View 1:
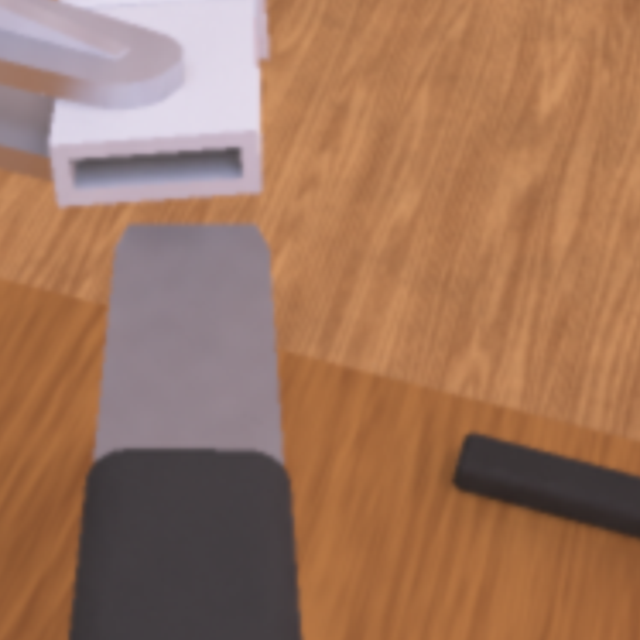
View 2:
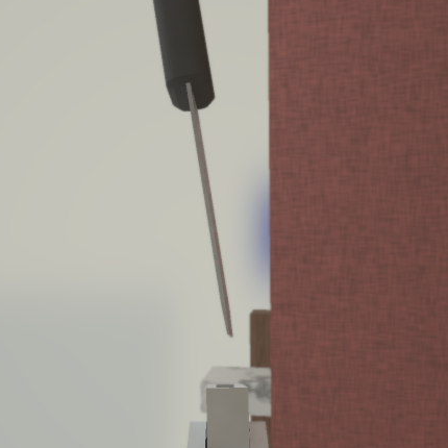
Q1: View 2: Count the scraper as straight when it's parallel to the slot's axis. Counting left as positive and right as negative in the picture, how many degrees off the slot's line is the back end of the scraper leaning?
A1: 8°
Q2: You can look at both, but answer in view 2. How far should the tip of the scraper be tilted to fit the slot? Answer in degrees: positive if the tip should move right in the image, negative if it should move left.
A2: -8°
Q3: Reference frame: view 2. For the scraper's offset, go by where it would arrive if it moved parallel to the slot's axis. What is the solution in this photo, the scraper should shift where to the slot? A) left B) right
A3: A
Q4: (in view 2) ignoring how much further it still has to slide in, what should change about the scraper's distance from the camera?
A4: make it closer
